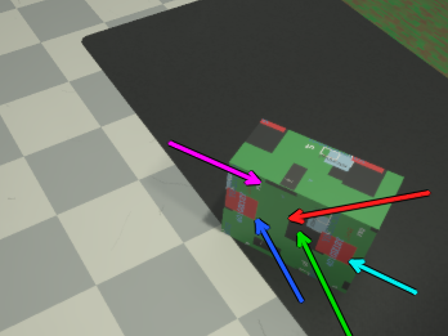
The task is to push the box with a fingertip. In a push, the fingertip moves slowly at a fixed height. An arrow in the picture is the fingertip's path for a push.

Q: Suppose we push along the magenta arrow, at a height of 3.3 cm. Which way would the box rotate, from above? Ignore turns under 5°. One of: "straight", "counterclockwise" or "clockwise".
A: straight
